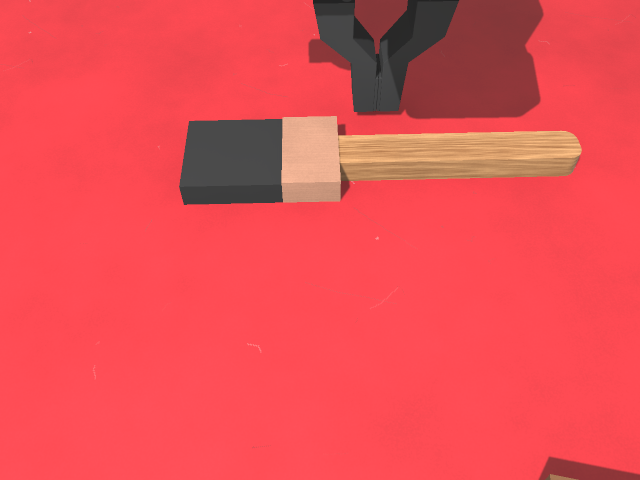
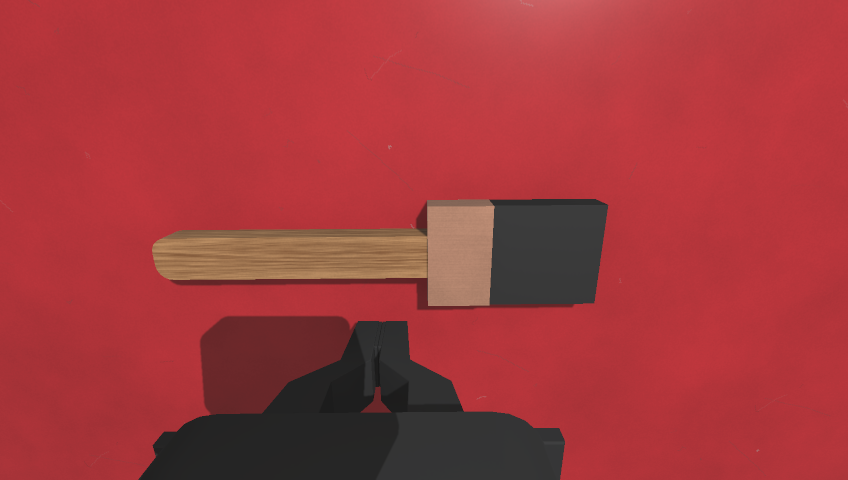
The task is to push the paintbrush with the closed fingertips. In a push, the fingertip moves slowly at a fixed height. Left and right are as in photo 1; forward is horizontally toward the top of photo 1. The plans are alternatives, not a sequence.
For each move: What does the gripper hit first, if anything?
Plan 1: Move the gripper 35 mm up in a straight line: Nothing
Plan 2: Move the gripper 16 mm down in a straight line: The table
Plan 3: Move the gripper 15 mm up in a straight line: Nothing
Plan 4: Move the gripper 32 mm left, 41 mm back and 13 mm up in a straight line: The paintbrush
